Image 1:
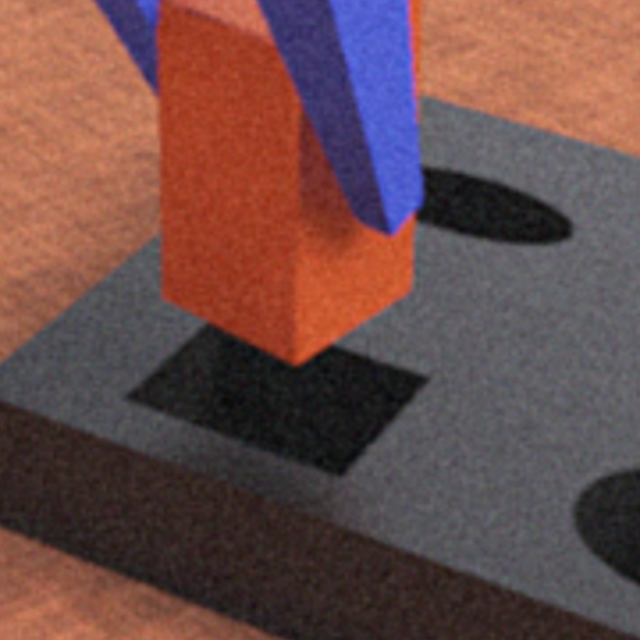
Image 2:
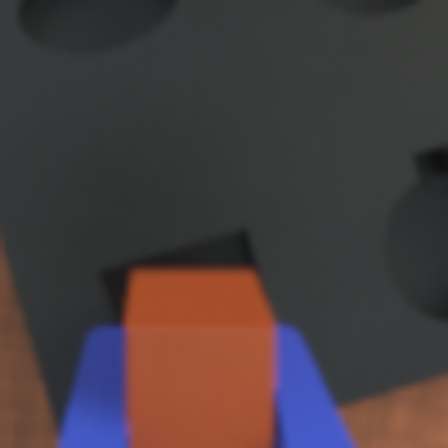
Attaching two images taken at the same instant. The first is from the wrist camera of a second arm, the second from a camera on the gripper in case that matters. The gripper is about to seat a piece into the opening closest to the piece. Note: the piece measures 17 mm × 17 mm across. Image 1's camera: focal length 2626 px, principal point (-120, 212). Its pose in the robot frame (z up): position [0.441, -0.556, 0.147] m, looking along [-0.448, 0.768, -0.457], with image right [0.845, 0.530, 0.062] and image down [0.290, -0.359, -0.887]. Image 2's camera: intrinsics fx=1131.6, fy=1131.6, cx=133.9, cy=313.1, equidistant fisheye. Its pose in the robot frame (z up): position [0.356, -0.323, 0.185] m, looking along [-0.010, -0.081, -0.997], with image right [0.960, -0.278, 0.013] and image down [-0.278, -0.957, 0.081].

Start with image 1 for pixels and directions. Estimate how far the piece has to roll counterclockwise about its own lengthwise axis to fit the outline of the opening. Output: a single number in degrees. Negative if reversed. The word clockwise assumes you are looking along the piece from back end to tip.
16
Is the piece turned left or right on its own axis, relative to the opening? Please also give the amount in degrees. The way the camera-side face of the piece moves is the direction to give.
Left, 16 degrees
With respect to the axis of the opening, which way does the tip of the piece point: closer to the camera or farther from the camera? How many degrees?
Farther, 6 degrees
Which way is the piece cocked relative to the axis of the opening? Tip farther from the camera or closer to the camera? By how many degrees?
Farther, 6 degrees
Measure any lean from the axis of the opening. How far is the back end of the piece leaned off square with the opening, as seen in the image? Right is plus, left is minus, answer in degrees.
-7°
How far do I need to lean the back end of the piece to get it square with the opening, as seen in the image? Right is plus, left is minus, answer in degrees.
7°
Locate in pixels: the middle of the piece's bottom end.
(286, 297)
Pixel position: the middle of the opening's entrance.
(279, 388)
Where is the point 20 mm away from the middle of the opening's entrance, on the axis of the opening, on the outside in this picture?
(307, 209)
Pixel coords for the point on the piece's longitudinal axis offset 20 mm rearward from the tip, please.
(287, 119)
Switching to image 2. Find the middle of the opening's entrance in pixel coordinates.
(194, 323)
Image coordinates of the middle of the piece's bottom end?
(192, 329)
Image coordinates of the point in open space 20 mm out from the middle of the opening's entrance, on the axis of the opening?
(203, 336)
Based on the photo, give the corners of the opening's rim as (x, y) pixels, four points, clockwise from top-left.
(98, 270), (246, 228), (287, 374), (141, 417)
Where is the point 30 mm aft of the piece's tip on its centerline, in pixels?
(199, 390)
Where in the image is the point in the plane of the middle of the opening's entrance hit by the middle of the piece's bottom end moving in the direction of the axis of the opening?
(188, 323)
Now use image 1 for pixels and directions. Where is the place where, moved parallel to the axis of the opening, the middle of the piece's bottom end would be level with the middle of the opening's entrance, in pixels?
(272, 384)
